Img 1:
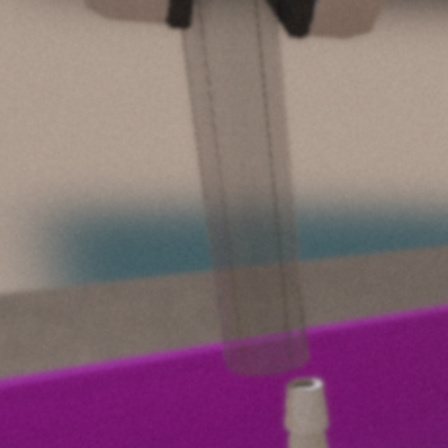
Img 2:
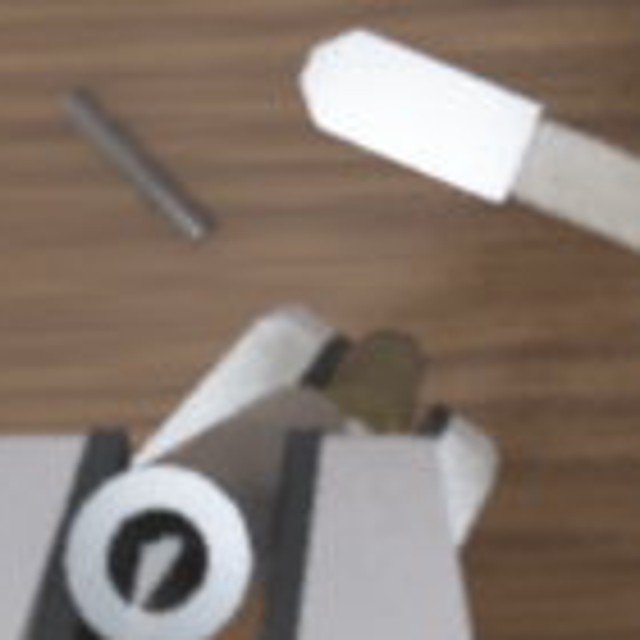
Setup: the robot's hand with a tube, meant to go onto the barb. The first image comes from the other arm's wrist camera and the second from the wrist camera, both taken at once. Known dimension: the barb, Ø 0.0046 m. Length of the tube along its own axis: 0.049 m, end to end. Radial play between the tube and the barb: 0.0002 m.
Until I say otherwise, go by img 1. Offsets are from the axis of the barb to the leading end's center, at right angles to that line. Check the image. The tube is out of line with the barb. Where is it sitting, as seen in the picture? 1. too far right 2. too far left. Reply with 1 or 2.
2
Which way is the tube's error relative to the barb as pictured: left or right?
Left
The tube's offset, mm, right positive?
-3.7 mm
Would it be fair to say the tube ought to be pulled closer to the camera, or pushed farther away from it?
pulled
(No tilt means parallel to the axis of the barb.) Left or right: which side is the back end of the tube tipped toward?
Left
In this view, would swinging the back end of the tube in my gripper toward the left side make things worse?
Yes
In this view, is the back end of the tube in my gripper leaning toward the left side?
Yes
